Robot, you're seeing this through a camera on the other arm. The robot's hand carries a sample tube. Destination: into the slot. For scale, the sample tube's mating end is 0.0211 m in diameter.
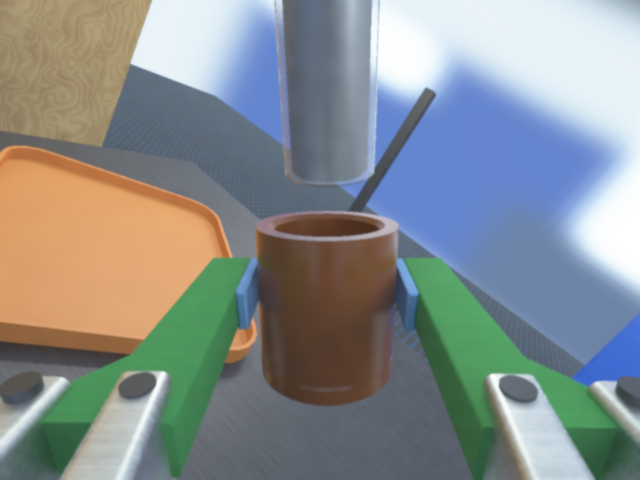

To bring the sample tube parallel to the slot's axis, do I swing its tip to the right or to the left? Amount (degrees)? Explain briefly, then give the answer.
Tip at [329, 175]
30 mm back along its center line: [327, 32]
If it were straight, that would be at [330, 36]
The difference has a component of 2.5 px to the left
At about 4.71 px/mm, that's 2.5 / 4.71 = 0.5 mm
Its back end leans asin(0.5 / 30) = 1° that way, so its tip points to the right
So: Left, 1 degree
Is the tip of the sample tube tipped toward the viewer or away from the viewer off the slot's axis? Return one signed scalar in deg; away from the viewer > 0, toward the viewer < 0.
+11
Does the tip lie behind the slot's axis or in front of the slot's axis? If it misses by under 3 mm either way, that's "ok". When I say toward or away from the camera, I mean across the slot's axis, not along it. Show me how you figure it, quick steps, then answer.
Tip at [329, 175], slot at [326, 223]
Gap along the axis ≈ 10.8 mm
Pushed straight in, it lands at [329, 219]
Its miss has a component of 3.8 px away from the viewer
Scale that way ≈ 0.82 px/mm
Offset = 3.8 / 0.82 = 4.6 mm
So: Behind
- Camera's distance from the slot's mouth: 9.3 cm
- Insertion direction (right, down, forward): [0.00, 0.96, 0.27]
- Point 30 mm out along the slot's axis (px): [327, 87]
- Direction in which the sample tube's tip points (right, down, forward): [0.02, 0.89, 0.45]
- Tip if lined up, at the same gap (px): [326, 177]
